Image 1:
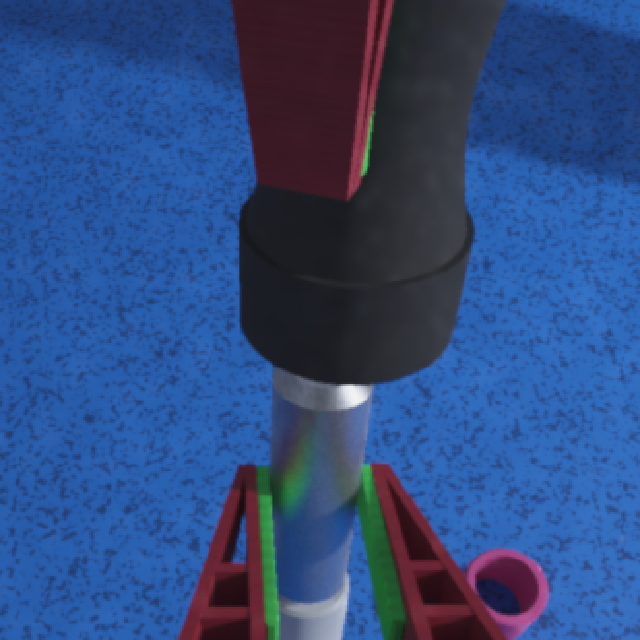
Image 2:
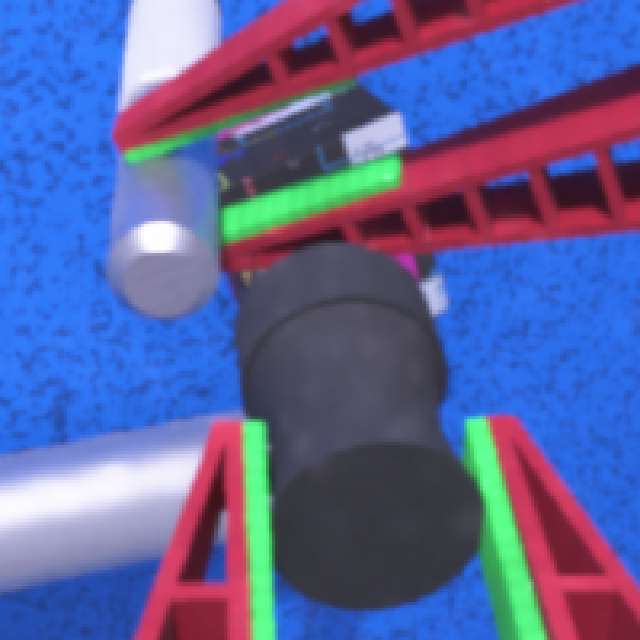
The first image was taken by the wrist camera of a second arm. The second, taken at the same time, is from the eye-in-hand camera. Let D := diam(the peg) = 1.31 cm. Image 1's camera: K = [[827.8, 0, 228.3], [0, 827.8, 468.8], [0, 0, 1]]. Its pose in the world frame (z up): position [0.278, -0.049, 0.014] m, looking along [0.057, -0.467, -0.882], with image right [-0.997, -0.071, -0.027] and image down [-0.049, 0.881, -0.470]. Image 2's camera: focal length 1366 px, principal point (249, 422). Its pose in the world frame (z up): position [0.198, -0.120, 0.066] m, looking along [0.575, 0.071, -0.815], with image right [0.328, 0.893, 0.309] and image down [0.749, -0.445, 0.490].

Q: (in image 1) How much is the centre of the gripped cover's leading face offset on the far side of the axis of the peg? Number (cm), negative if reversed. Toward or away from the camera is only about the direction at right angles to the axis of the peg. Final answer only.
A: -1.89
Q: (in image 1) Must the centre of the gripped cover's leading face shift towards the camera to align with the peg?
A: No
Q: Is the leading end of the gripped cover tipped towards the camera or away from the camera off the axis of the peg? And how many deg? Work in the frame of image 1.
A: Away, 2.7°
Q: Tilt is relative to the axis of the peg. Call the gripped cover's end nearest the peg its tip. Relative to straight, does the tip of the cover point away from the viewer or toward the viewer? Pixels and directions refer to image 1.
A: away
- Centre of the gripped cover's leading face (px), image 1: (345, 318)
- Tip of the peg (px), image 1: (324, 365)
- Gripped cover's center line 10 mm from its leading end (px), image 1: (355, 222)
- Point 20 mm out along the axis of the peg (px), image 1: (337, 219)
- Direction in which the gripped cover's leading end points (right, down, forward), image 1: [0.02, 0.68, 0.73]
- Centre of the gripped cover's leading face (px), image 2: (332, 328)
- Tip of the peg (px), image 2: (162, 283)
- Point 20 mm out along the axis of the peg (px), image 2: (157, 384)
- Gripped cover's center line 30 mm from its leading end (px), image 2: (375, 523)
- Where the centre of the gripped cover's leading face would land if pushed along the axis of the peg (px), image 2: (319, 230)
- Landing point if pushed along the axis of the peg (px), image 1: (328, 470)
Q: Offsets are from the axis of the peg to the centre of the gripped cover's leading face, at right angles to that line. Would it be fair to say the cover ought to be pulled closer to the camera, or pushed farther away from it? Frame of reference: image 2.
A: pushed
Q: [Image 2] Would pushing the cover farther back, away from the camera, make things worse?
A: No
